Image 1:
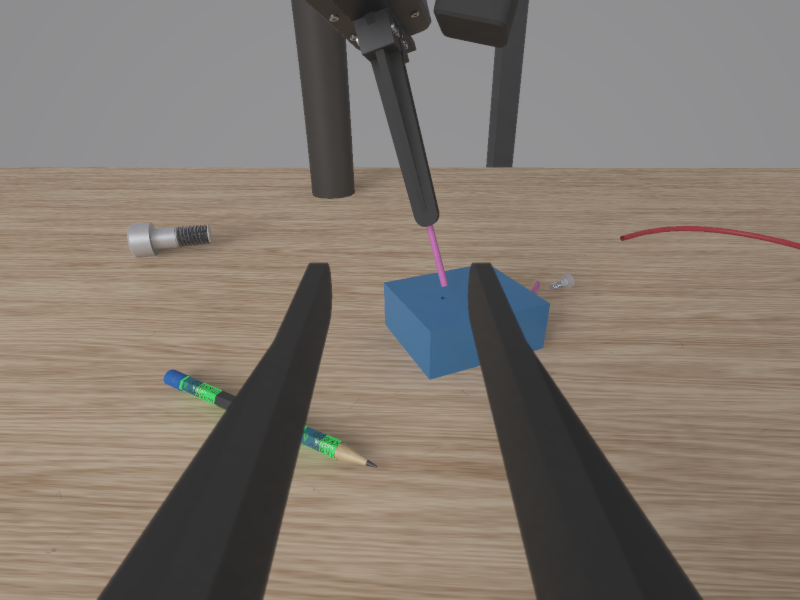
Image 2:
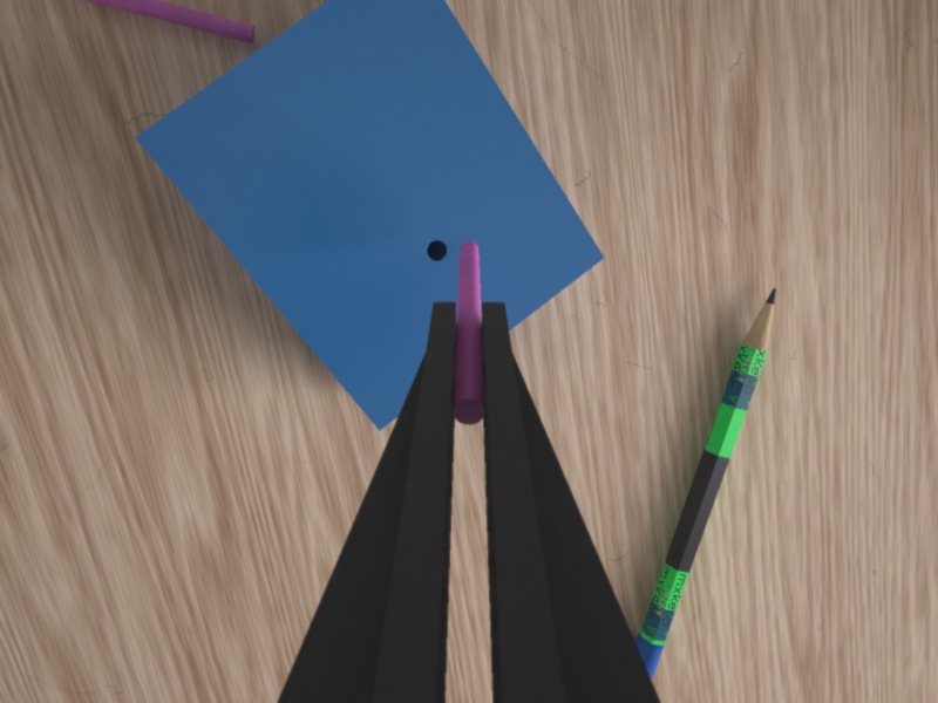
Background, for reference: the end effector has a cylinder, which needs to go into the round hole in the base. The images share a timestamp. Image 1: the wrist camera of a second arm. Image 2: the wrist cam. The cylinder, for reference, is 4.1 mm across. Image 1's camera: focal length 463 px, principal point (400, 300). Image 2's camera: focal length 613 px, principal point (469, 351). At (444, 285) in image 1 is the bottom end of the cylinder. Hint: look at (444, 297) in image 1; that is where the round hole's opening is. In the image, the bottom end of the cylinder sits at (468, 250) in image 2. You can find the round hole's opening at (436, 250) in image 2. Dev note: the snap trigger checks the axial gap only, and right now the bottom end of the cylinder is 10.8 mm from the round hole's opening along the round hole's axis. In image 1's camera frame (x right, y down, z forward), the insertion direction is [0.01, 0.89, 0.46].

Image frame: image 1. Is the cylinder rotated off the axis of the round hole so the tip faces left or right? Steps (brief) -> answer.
Tip at (444, 285)
30 mm back along its center line: (432, 236)
If it were straight, that would be at (446, 237)
The difference has a component of 14.5 px left
At about 1.74 px/mm, that's 14.5 / 1.74 = 8.3 mm
Its back end leans asin(8.3 / 30) = 16° that way, so its tip points right
=> Right
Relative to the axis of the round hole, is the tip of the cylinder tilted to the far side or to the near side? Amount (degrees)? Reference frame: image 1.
Near side, 15 degrees
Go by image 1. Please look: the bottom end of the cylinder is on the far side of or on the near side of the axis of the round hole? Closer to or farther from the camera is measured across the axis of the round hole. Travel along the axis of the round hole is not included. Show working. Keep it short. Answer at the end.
Tip at (444, 285), round hole at (444, 297)
Gap along the axis ≈ 10.8 mm
Pushed straight in, it lands at (444, 301)
Its miss has a component of 3.8 px to the near side
Scale that way ≈ 0.75 px/mm
Offset = 3.8 / 0.75 = 5.1 mm
=> Near side
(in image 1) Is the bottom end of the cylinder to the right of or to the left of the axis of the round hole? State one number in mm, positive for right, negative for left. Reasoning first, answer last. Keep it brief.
Tip at (444, 285), round hole at (444, 297)
Gap along the axis ≈ 10.8 mm
Pushed straight in, it lands at (444, 301)
Its miss has a component of 0.3 px left
Scale that way ≈ 1.64 px/mm
Offset = 0.3 / 1.64 = 0.2 mm
=> -0.2
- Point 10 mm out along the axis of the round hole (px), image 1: (445, 283)
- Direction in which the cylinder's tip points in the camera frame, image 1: [0.26, 0.95, 0.18]
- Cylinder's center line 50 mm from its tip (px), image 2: (468, 369)
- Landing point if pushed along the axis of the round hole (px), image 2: (458, 248)
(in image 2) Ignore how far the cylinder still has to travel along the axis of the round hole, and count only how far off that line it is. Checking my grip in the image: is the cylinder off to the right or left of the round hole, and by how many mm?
Right, 5.1 mm
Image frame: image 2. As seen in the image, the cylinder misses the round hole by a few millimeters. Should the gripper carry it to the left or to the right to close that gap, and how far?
To the left, 5.1 mm
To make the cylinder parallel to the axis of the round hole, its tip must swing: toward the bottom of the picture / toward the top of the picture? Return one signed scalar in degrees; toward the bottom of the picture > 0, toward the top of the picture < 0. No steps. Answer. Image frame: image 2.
18
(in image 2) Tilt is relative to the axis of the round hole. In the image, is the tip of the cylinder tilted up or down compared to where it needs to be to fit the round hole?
up
